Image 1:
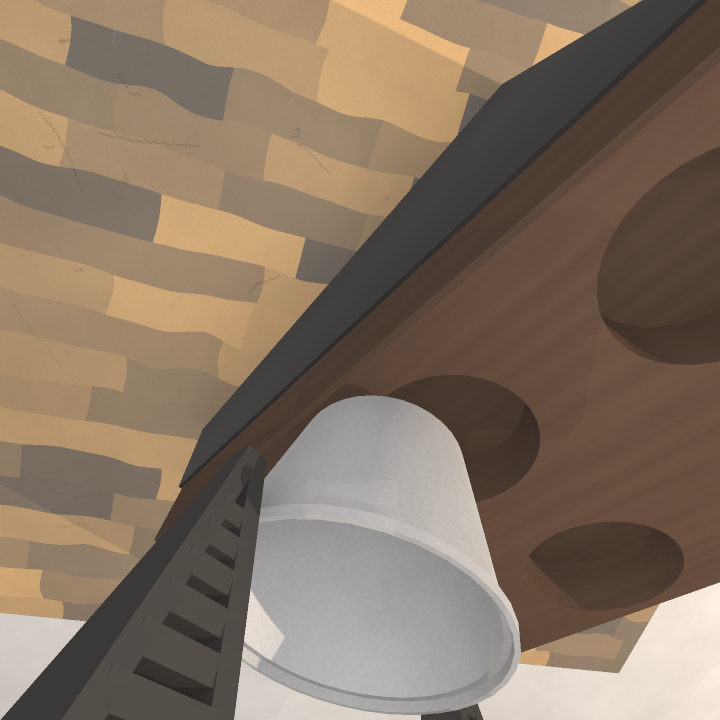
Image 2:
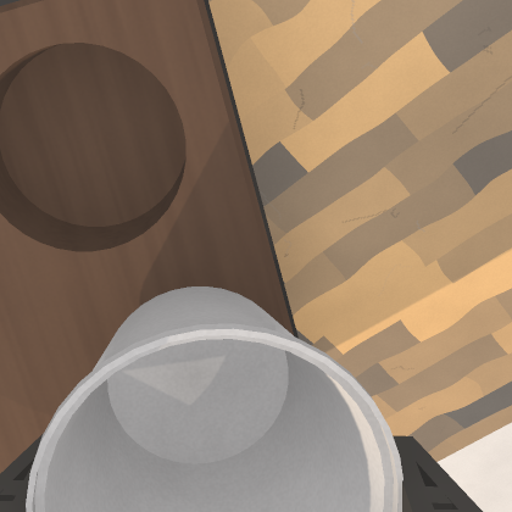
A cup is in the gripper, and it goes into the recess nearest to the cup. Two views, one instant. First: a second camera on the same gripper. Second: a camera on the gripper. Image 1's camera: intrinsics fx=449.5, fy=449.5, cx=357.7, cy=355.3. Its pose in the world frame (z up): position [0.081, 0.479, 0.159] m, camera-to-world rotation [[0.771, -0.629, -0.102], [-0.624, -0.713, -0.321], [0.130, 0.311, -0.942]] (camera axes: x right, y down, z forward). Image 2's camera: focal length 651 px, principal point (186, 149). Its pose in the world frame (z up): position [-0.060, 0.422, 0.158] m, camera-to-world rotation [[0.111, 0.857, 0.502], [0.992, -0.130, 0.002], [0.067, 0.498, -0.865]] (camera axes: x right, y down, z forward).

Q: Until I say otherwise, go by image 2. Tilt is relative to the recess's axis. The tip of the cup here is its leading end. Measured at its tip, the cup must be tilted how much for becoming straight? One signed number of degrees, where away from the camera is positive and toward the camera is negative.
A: -4°
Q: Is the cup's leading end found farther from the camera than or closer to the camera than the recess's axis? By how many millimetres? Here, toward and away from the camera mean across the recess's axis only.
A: closer, 17 mm
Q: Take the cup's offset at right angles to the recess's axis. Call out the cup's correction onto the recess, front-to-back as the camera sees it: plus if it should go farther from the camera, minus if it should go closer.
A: +17 mm
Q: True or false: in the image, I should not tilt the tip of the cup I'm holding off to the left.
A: True
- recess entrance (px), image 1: (448, 446)
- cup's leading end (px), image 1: (380, 462)
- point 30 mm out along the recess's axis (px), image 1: (459, 549)
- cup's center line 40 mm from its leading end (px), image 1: (348, 614)
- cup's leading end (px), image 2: (198, 377)
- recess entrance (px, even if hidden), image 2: (169, 431)
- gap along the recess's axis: 4 mm
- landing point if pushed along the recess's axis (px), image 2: (198, 367)
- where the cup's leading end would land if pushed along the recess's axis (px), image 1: (381, 450)
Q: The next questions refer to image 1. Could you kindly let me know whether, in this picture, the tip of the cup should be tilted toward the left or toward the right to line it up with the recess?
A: The tip should be tilted toward the left.
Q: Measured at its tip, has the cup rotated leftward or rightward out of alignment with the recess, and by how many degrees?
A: Rightward, 5°
